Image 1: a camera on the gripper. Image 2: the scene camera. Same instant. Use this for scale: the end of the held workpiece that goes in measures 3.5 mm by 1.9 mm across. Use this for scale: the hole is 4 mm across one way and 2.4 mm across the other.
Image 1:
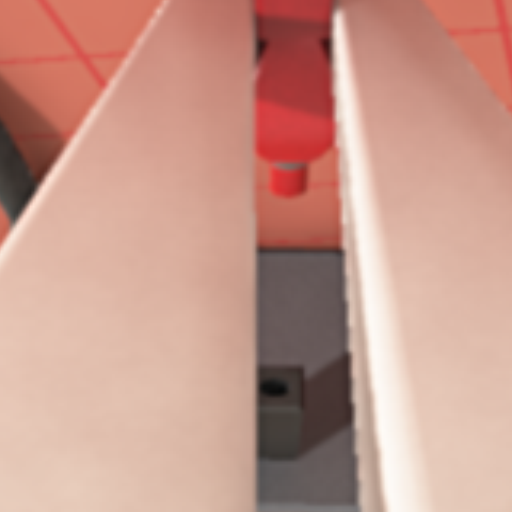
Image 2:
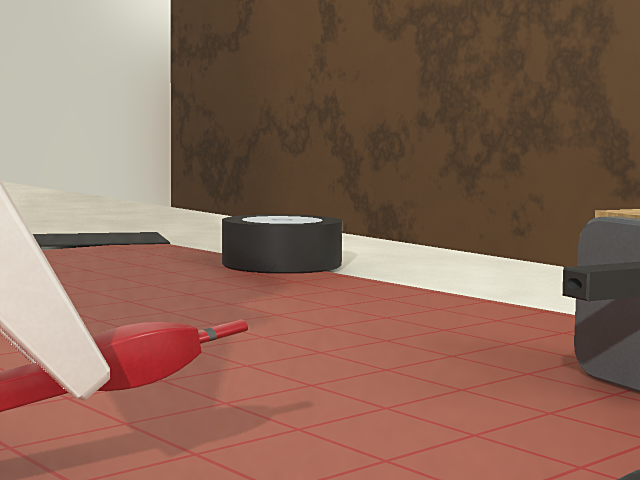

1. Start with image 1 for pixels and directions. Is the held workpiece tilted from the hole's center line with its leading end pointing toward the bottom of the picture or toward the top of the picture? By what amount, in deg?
down, 9°
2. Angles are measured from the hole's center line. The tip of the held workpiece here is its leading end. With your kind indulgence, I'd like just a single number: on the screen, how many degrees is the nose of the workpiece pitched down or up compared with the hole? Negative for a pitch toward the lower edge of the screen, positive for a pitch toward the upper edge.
-9°
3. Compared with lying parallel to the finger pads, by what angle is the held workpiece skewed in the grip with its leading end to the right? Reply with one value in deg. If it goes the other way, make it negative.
0
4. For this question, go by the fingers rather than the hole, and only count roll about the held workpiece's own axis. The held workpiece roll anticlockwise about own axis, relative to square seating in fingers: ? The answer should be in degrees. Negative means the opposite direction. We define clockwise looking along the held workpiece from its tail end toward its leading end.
0
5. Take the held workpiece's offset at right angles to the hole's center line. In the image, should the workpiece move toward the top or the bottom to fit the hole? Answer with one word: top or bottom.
bottom
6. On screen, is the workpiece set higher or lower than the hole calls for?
higher
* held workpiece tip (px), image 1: (288, 189)
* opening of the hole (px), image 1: (274, 387)
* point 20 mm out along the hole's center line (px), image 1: (278, 347)
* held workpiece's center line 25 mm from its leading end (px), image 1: (292, 42)
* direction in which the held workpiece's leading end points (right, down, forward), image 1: [0.00, 0.56, 0.83]
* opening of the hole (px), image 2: (574, 284)
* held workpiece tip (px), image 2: (243, 325)
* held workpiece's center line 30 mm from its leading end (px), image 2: (58, 375)
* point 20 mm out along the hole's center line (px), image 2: (491, 291)
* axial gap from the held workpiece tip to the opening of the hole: 6.98 cm
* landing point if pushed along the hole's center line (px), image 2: (574, 295)
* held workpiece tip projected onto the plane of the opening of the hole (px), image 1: (274, 370)
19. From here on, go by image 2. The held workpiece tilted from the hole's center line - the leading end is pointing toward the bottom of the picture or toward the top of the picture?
up
